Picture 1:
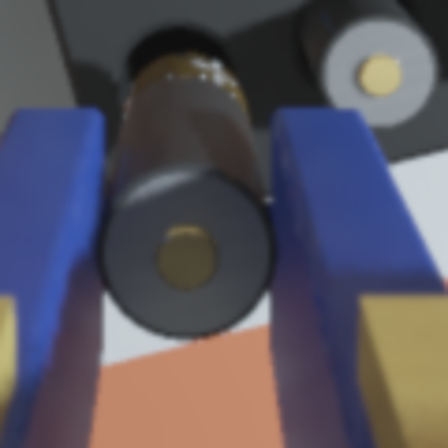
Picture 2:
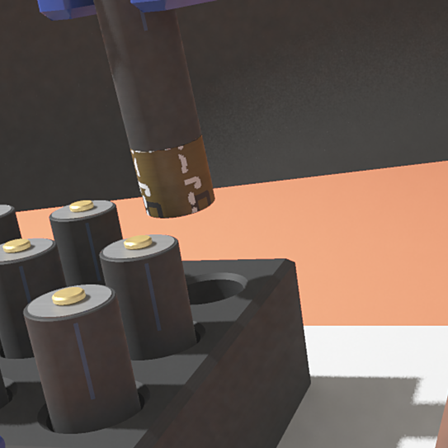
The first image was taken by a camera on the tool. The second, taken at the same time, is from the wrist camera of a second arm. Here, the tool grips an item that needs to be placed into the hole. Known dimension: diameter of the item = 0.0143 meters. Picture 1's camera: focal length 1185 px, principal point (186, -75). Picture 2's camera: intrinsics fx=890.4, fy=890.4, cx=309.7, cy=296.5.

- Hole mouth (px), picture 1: (177, 85)
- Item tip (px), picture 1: (185, 111)
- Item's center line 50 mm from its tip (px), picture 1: (186, 254)
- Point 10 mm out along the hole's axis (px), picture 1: (177, 106)
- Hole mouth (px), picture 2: (205, 288)
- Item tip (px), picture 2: (181, 206)
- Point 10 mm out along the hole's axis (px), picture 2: (197, 243)
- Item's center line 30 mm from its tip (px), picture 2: (147, 58)
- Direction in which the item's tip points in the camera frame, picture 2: [0.15, 0.89, 0.42]
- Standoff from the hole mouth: 18.6 mm
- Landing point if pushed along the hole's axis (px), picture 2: (196, 291)
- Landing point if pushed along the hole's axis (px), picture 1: (185, 72)

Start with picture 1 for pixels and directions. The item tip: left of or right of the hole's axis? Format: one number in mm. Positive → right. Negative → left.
1.0

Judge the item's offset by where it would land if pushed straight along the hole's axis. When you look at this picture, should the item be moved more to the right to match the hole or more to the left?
left

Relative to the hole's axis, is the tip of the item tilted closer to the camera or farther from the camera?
Farther

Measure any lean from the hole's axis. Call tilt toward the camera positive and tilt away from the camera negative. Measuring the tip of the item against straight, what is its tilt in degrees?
-4°

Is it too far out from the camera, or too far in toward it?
Too far in toward the camera, 1.9 mm.

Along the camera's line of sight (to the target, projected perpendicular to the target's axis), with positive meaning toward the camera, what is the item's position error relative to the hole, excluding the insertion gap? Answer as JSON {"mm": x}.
{"mm": 1.9}
